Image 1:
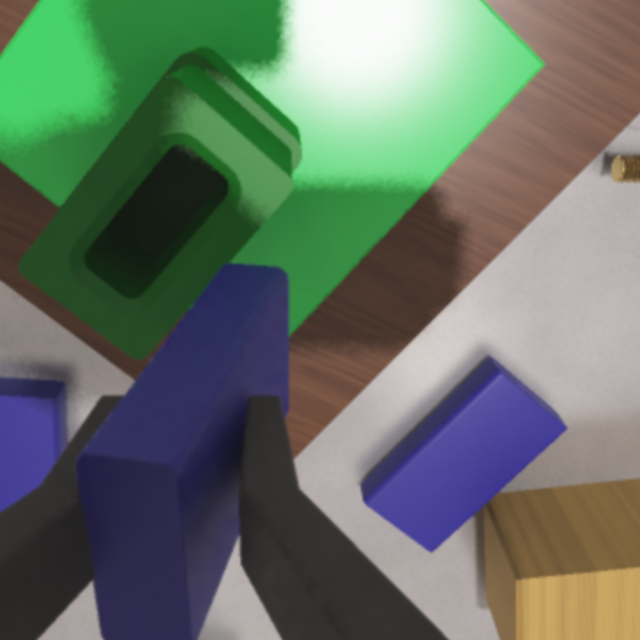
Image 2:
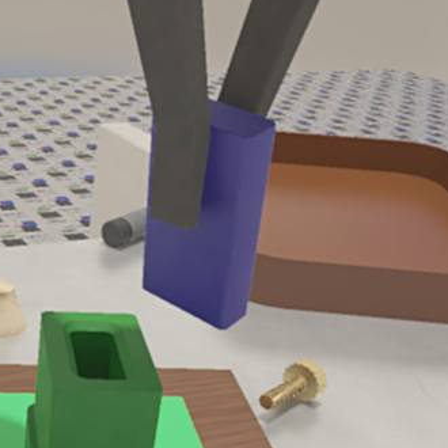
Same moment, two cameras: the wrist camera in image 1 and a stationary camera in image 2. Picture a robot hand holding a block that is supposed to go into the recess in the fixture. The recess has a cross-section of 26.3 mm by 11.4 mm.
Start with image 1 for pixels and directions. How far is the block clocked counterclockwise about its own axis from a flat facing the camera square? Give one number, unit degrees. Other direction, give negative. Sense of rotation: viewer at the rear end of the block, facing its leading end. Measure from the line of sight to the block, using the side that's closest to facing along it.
26
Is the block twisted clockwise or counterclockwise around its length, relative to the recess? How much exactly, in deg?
counterclockwise, 41°
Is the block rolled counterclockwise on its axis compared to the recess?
yes
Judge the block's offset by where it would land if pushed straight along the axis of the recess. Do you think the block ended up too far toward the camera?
No
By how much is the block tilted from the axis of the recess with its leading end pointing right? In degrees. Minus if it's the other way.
10
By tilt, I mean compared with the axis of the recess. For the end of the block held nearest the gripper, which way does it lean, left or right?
left
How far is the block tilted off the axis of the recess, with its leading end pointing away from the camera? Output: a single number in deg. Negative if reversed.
-9
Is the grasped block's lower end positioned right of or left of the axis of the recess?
right
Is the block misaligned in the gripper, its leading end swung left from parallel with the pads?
no
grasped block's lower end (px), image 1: (255, 342)
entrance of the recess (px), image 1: (153, 227)
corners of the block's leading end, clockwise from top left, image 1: (219, 261), (288, 266), (289, 417), (226, 410)
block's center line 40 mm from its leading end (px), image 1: (164, 511)
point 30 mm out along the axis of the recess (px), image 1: (117, 286)
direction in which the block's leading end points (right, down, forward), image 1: [0.19, -0.45, 0.87]
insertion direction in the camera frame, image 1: [-0.02, -0.38, 0.93]
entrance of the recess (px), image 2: (97, 348)
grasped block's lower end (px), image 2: (192, 300)
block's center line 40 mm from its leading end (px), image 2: (209, 148)
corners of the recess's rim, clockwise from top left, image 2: (69, 323), (113, 324), (129, 376), (80, 374)
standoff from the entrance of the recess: 13.6 mm
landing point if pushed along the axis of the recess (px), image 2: (184, 350)
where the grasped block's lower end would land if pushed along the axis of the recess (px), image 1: (258, 311)
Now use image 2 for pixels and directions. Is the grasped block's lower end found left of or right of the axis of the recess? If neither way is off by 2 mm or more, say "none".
right
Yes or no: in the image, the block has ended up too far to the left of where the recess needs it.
No
